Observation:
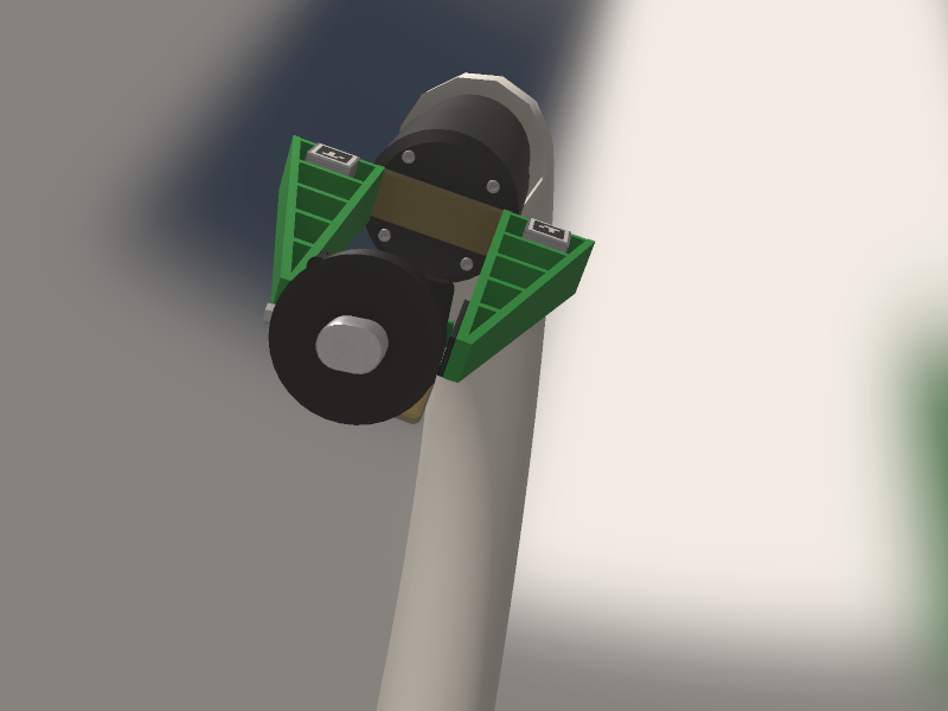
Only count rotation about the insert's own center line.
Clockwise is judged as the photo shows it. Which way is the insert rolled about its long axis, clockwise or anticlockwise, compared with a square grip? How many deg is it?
7° anticlockwise
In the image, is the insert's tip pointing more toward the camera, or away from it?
toward
